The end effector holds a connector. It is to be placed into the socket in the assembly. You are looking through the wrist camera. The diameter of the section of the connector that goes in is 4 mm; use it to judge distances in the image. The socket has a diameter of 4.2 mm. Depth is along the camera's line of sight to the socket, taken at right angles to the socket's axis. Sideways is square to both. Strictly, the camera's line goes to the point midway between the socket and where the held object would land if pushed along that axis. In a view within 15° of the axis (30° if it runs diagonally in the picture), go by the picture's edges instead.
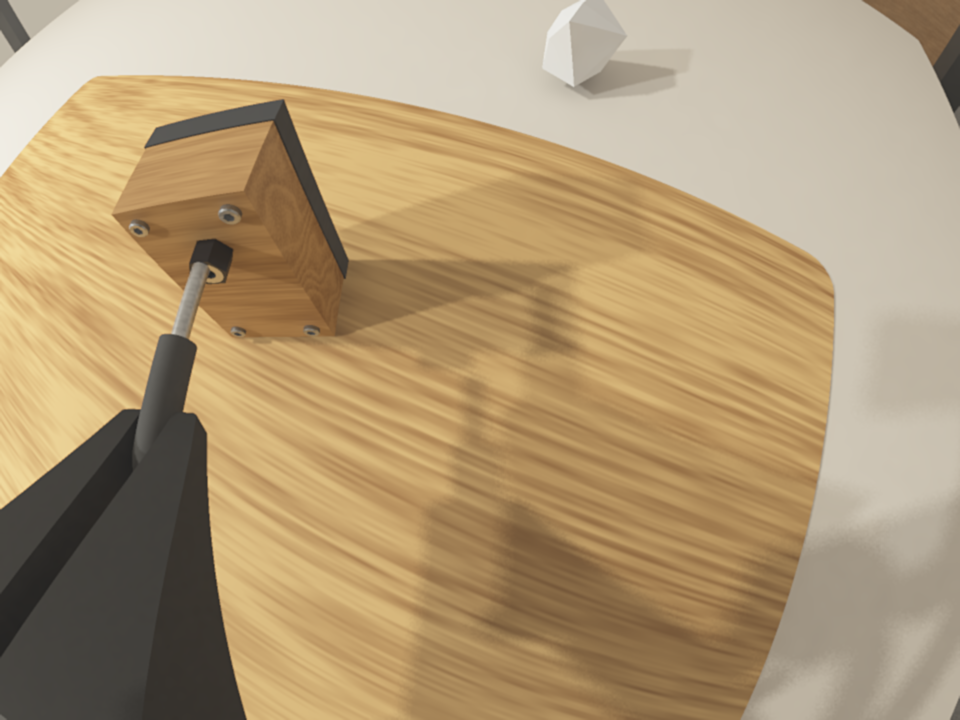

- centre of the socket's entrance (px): (207, 273)
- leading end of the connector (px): (202, 265)
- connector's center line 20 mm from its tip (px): (175, 352)
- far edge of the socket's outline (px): (206, 277)
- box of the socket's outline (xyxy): [198, 268, 216, 278]
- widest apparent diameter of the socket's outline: 18 px
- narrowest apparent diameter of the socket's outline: 9 px
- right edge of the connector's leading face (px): (208, 267)
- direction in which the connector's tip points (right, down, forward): [0.00, -0.91, 0.41]
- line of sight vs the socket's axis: 62°
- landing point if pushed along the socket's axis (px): (203, 260)
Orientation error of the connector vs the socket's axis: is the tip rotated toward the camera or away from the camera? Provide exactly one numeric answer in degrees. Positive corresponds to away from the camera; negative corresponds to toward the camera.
+1
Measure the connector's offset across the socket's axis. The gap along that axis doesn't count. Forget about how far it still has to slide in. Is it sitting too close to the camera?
Yes
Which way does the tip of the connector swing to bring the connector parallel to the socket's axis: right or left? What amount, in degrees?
1° left
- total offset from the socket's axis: 5 mm
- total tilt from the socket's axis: 2°
